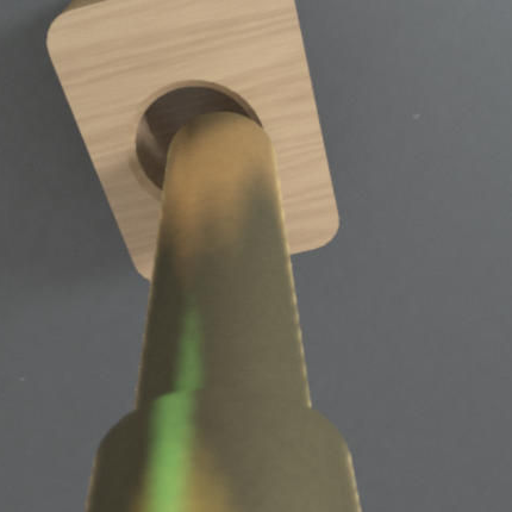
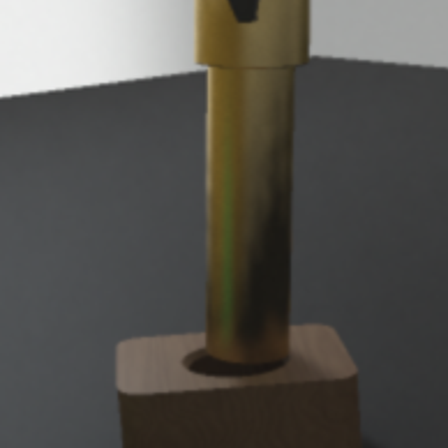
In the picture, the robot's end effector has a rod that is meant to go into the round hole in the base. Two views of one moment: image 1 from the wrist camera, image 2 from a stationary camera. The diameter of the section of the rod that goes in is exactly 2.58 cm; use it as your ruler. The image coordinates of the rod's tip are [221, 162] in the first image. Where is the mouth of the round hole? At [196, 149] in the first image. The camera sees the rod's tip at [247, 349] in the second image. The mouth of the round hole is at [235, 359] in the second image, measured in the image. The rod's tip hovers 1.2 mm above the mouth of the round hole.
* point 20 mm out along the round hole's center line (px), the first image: [193, 185]
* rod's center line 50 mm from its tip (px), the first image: [222, 292]
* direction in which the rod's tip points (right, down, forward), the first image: [-0.05, -0.60, 0.80]
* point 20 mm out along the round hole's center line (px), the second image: [231, 296]
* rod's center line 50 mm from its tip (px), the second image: [249, 191]
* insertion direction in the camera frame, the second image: [0.09, 0.98, 0.16]
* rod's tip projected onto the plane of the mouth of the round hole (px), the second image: [247, 353]
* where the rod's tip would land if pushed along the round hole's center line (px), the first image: [221, 160]
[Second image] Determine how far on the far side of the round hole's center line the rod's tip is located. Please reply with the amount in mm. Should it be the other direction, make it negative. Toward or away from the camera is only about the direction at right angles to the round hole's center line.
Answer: 5.3
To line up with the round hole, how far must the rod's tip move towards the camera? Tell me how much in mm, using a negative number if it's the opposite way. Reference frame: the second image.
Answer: 5.3
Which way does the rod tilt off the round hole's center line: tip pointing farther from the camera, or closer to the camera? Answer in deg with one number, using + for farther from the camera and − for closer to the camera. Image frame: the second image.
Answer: 1
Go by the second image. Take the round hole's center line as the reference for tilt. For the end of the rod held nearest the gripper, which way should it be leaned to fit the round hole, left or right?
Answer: left
